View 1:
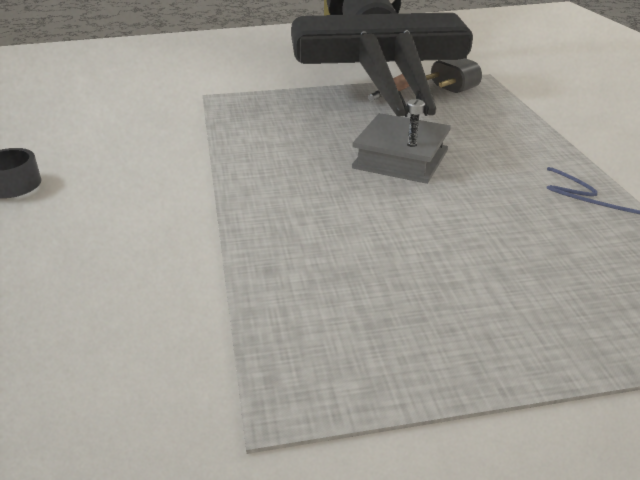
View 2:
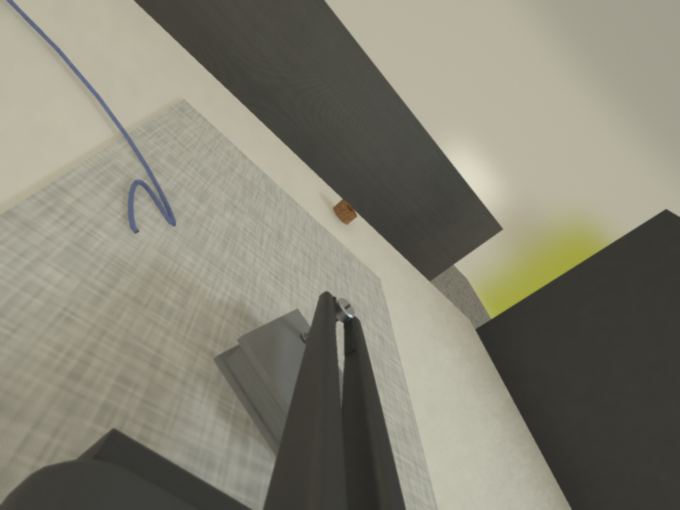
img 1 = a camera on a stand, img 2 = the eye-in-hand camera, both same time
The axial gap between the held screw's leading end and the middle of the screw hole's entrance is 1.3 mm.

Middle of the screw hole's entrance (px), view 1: (411, 144)
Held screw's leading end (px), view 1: (412, 143)
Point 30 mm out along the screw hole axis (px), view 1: (415, 102)
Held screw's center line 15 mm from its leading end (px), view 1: (414, 122)
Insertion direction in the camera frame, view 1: [0.00, 0.82, 0.57]
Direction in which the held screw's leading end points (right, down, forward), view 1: [-0.01, 0.82, 0.57]
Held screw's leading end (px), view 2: (306, 337)
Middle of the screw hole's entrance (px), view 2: (304, 339)
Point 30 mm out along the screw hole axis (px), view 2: (347, 307)
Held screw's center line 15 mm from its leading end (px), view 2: (327, 322)
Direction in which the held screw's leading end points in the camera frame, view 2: [-0.73, 0.60, 0.32]
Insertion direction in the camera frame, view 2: [-0.73, 0.60, 0.32]
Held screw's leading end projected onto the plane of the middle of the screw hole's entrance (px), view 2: (304, 339)
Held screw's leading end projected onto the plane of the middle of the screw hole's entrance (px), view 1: (412, 144)
